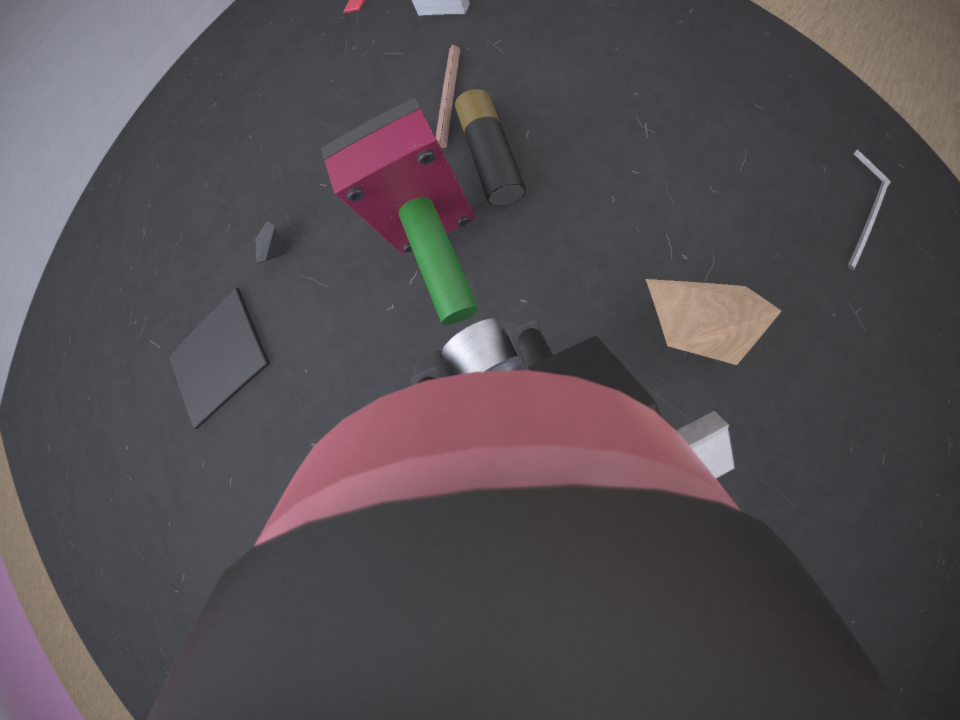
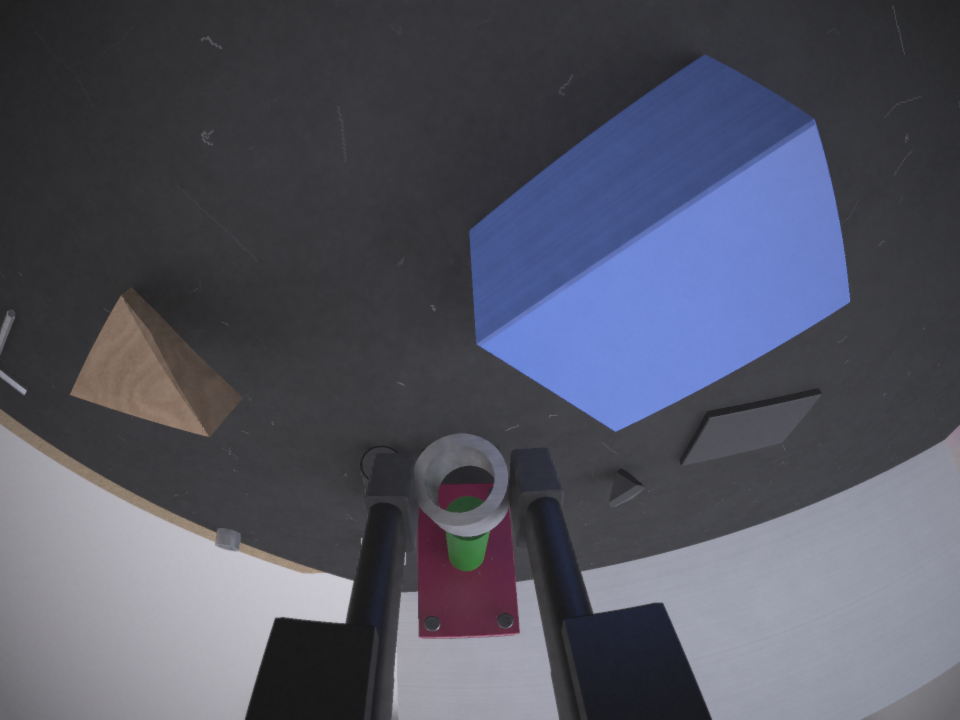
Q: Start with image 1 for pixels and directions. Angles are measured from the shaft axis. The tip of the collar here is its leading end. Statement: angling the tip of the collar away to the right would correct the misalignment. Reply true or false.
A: true
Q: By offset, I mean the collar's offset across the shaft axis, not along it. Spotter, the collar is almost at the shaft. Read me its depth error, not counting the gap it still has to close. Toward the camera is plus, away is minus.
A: -4 mm
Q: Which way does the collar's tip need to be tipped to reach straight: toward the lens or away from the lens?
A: Toward the lens, by 7°.
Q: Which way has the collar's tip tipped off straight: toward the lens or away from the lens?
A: Away from the lens, by 7°.
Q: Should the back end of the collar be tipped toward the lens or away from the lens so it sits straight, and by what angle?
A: Away from the lens, 7°
